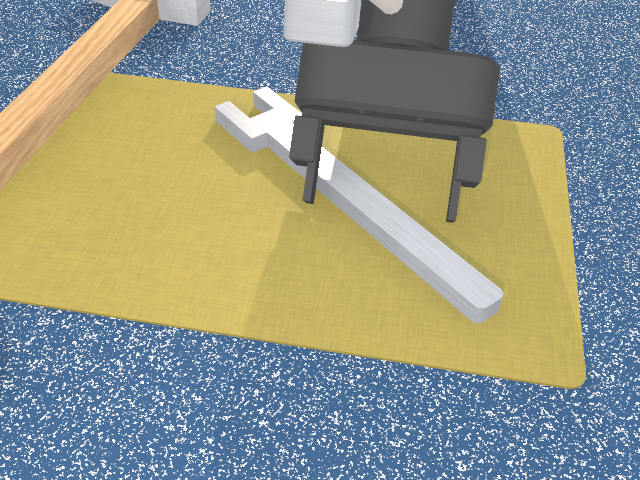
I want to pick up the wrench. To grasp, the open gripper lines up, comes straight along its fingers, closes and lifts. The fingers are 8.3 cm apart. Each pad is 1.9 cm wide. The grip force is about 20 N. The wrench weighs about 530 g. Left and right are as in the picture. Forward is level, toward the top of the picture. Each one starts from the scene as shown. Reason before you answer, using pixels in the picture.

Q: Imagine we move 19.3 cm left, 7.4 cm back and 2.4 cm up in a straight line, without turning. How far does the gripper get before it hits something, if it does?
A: Path of the gripper's tip: (378, 211) to (15, 266)
Height above the table: 0.7 cm to 3.0 cm
After 1.9 cm, a finger hits the wrench at (419, 225).
Answer: About 1.9 cm

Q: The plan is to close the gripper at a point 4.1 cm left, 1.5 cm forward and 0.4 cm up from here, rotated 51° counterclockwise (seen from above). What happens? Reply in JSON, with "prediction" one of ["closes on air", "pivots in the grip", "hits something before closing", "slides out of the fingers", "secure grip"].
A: Open fingertips: (259, 218) and (360, 163)
Their height above the table: 1.1 cm
Way in: clear.
The fingers overlap it by 1.1 cm from their tips.
Width at the pads: 2.0 cm
Once gripped, the pads press on it head-on.
Weight: about 530 g
Center of mass: (337, 182)
The pads can hold that.
Answer: {"prediction": "secure grip"}

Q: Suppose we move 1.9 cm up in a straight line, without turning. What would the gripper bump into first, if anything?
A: Path of the gripper's tip: (378, 211) to (381, 187)
Height above the table: 0.7 cm to 2.6 cm
Nothing is in the way.
Answer: Nothing

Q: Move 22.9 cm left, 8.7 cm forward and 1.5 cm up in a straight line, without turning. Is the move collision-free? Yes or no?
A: Path of the gripper's tip: (378, 211) to (34, 103)
Height above the table: 0.7 cm to 2.1 cm
After 3.4 cm, a finger hits the wrench at (393, 203).
Answer: No

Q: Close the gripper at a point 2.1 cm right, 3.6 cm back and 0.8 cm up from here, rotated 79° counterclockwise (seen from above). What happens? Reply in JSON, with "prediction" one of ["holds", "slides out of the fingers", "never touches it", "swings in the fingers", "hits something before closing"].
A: Open fingertips: (399, 293) and (438, 200)
Their height above the table: 1.4 cm
Way in: clear.
The fingers overlap it by 0.6 cm from their tips.
They meet a corner or a slope.
That's too steep for friction to hold.
Answer: {"prediction": "slides out of the fingers"}

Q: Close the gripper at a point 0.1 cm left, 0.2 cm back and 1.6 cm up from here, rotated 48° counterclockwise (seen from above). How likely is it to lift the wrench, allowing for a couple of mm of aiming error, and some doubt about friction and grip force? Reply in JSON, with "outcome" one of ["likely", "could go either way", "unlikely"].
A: Open fingertips: (324, 221) and (430, 168)
Their height above the table: 2.3 cm
Way in: clear.
Between the pads: nothing. They close 0.6 cm short of it.
Answer: {"outcome": "unlikely"}
